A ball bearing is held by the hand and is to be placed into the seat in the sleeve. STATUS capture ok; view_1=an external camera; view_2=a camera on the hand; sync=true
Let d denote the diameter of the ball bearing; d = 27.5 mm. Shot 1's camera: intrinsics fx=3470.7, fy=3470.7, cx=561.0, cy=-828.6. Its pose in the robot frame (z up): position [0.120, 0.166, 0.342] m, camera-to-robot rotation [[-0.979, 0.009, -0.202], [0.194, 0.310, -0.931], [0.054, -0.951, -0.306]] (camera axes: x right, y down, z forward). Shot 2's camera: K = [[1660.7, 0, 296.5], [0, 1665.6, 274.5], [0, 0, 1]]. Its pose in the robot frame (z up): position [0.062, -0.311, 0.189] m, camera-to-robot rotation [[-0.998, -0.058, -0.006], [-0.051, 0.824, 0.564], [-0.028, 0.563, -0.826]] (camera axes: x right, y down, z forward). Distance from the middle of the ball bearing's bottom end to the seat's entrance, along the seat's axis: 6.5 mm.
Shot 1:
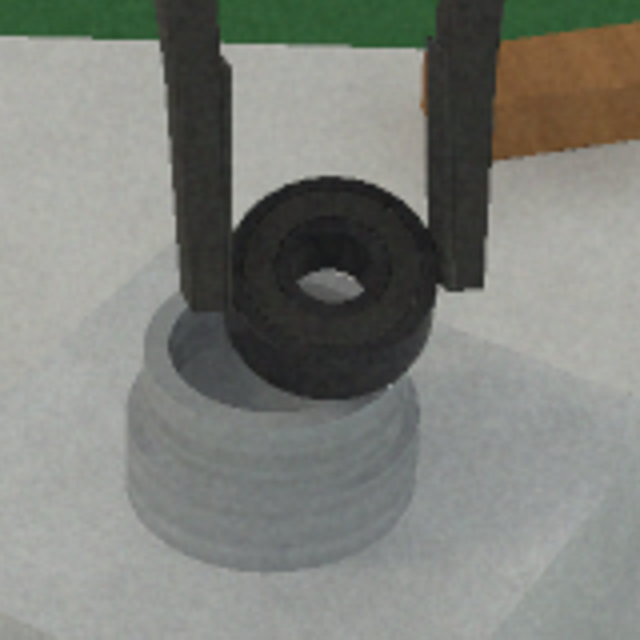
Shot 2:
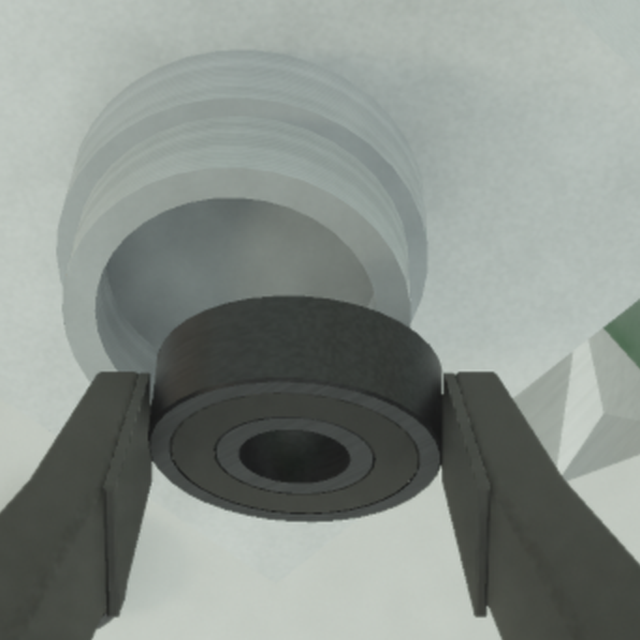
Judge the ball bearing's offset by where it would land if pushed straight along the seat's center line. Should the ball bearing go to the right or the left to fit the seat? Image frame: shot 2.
It should go to the left.
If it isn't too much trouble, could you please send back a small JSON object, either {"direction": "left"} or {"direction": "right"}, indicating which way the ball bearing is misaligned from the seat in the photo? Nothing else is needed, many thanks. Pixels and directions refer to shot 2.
{"direction": "right"}
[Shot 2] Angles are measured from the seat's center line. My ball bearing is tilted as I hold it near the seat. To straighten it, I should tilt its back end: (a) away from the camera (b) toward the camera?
b
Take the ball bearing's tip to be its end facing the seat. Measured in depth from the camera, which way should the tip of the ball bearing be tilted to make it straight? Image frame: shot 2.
Away from the camera
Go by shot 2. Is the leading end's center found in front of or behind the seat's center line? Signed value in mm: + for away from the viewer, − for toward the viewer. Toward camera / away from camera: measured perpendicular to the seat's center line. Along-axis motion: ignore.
1.5
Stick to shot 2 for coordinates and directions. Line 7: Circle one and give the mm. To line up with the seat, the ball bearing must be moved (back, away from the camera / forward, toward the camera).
Forward, toward the camera, 1.5 mm
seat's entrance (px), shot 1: [275, 343]
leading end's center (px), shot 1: [328, 305]
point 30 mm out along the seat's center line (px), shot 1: [282, 144]
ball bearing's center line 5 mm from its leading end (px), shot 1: [331, 283]
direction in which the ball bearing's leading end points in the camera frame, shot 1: [-0.11, 0.78, 0.62]
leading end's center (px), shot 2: [299, 376]
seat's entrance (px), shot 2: [236, 318]
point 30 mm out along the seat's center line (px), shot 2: [215, 529]
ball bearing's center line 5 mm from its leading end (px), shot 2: [296, 421]
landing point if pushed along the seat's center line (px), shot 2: [301, 335]
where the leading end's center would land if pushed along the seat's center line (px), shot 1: [326, 347]
